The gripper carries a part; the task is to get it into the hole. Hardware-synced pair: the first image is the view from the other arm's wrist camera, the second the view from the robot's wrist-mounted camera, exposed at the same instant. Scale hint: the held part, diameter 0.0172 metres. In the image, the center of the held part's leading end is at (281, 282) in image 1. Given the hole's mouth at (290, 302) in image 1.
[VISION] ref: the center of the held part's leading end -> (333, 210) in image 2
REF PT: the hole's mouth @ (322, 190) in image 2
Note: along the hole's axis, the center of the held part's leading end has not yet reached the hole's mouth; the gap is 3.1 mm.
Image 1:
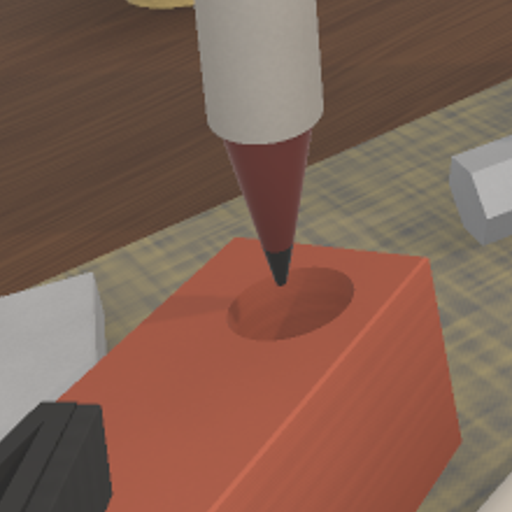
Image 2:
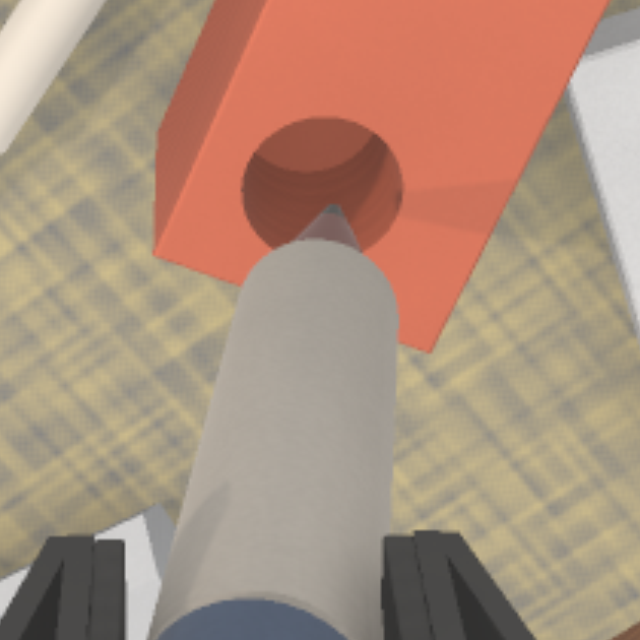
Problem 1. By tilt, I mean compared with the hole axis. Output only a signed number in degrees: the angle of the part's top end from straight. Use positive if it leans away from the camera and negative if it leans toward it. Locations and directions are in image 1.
-9

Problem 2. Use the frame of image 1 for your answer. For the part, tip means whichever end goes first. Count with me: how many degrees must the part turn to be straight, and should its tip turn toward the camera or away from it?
9 degrees, toward the camera.

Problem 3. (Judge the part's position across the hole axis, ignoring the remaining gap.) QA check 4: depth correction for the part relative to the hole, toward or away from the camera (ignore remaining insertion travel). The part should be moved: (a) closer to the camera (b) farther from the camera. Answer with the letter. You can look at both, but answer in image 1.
a

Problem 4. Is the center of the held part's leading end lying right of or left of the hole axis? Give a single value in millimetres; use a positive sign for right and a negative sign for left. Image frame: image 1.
-0.8

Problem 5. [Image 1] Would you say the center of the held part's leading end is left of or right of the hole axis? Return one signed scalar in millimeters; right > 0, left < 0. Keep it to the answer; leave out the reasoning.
-0.8

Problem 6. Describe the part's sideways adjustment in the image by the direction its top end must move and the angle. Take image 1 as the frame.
Left, 5°

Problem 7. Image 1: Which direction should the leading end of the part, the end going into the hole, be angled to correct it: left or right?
right
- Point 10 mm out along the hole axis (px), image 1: (279, 247)
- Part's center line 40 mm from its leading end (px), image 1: (261, 67)
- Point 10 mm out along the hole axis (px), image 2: (328, 229)
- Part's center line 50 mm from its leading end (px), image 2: (305, 391)
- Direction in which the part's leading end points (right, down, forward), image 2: [0.12, -0.18, 0.98]
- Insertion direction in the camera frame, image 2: [-0.02, -0.31, 0.95]
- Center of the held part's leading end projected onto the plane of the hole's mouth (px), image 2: (331, 198)
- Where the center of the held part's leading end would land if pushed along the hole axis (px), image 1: (284, 299)

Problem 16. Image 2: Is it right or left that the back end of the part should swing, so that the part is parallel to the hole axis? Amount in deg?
Right, 7°

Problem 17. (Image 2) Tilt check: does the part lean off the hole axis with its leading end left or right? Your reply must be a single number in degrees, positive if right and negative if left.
+7
